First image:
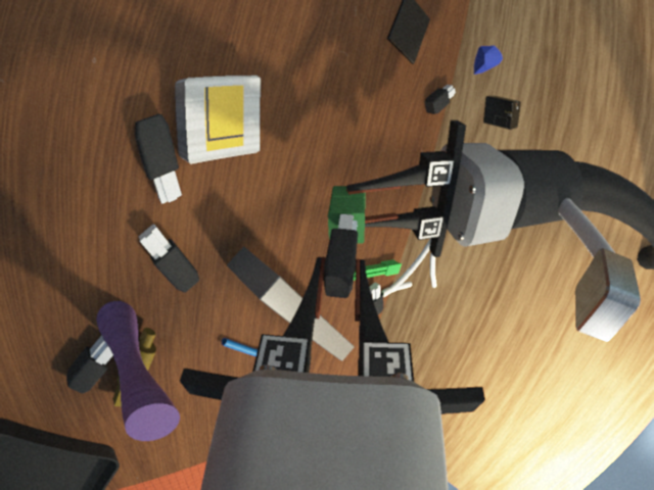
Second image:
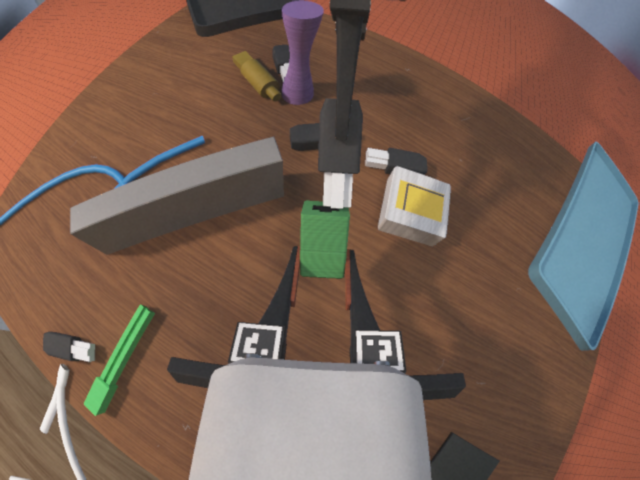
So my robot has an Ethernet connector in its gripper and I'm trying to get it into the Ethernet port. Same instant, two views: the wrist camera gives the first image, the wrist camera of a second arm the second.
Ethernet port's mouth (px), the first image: [346, 228]
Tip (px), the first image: [346, 223]
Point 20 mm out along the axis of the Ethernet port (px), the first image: [344, 253]
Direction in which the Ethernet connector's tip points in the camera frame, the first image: [0.12, -0.66, 0.74]
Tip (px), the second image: [337, 204]
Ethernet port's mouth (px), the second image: [325, 208]
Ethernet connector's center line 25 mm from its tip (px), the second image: [340, 147]
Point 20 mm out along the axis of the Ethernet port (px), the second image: [328, 162]
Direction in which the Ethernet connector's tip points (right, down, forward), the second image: [-0.04, 0.92, 0.39]
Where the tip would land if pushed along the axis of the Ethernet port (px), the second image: [337, 208]
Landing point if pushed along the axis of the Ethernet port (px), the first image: [346, 221]
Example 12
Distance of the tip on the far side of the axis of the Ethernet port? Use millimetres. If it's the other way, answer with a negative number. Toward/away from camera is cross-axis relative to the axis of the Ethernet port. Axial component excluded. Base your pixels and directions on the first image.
-4.8
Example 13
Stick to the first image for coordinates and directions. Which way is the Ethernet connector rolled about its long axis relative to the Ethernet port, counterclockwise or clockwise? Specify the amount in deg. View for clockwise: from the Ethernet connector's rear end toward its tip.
Clockwise, 3.7°
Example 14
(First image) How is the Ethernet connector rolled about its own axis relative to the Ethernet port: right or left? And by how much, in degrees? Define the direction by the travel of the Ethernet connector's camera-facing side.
Right, 3.7°
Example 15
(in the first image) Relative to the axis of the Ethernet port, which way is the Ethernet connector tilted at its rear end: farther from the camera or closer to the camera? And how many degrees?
Farther, 1.0°
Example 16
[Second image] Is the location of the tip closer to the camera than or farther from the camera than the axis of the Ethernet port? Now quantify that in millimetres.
Closer, 0.2 mm
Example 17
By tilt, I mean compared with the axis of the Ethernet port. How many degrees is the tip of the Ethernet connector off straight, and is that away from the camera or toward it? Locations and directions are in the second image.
1.8°, toward the camera
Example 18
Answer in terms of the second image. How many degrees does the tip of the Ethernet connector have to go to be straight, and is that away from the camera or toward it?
1.8°, away from the camera
